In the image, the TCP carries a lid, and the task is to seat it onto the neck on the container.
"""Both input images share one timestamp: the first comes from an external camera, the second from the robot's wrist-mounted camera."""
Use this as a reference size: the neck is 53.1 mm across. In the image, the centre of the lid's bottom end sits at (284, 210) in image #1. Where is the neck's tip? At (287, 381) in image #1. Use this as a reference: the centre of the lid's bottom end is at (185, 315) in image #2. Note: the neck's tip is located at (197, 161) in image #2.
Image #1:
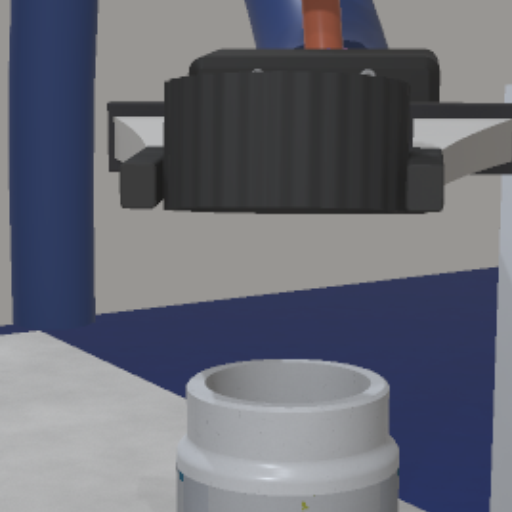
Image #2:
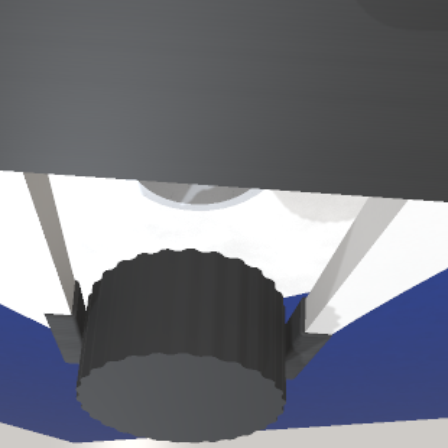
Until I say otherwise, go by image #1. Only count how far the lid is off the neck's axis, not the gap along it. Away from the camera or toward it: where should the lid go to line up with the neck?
Away from it
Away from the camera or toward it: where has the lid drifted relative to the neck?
Toward it
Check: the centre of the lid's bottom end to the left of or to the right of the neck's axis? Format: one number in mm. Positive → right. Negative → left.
-1
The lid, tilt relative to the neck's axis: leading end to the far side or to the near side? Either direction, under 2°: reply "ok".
near side
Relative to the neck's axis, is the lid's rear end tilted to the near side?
no
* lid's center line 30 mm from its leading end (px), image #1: (286, 89)
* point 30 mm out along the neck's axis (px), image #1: (288, 268)
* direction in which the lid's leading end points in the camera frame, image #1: [-0.01, 1.00, 0.06]
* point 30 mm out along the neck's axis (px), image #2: (191, 250)
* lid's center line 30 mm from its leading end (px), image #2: (179, 402)
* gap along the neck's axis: 46 mm
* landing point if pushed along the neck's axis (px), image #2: (194, 181)
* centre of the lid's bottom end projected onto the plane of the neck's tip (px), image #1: (284, 390)
